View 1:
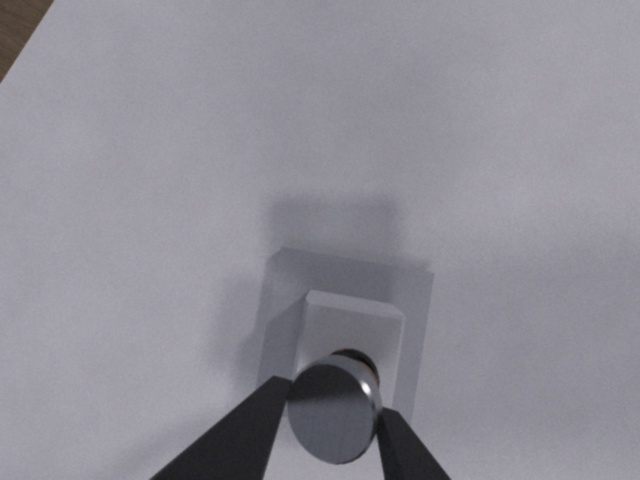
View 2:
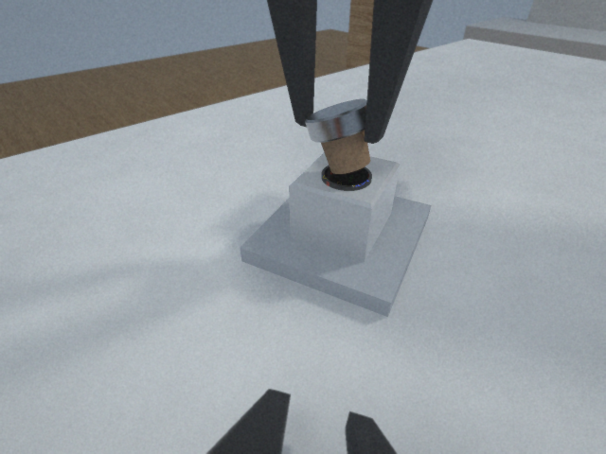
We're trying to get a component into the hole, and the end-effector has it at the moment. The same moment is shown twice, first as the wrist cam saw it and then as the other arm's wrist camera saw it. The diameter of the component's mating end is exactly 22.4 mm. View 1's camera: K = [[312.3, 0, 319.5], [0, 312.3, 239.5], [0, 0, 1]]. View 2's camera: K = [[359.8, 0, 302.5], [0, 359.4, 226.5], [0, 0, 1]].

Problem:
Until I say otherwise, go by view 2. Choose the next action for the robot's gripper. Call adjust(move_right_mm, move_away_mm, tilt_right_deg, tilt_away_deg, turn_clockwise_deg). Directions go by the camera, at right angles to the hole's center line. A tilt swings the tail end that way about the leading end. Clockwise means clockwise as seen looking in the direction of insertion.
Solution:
adjust(-1.6, 0.1, 19, -9, 0)
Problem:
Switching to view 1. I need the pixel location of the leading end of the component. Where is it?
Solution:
[353, 386]
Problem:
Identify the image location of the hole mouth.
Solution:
[348, 381]
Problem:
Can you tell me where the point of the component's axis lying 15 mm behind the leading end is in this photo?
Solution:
[341, 398]
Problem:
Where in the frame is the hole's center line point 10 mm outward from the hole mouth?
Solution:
[350, 391]
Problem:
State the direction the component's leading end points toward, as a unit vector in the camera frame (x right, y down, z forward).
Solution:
[0.38, 0.14, 0.91]
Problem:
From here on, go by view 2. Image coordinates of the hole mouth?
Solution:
[346, 173]
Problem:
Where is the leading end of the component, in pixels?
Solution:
[350, 165]
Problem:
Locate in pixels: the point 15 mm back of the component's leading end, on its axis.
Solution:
[343, 137]
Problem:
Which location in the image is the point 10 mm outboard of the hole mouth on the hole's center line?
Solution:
[348, 156]
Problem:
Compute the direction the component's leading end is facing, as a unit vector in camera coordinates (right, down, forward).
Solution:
[0.30, 0.86, 0.42]
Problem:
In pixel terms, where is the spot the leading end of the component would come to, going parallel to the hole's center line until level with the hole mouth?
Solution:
[349, 174]
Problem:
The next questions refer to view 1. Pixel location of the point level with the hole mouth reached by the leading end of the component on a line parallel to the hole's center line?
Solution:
[352, 381]
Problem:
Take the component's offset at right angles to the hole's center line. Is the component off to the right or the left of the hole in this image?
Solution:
The right
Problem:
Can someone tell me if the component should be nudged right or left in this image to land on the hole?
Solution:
It should be nudged left.
